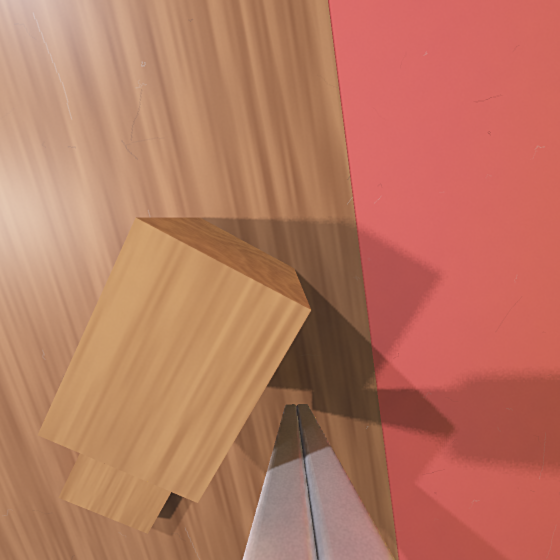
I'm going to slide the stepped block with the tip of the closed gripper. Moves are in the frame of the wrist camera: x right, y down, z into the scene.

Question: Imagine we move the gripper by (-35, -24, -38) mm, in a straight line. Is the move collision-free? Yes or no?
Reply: No

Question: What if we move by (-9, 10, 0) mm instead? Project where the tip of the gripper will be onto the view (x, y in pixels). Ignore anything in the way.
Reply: (279, 433)

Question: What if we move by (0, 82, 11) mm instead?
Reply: (295, 557)

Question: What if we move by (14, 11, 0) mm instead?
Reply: (325, 435)
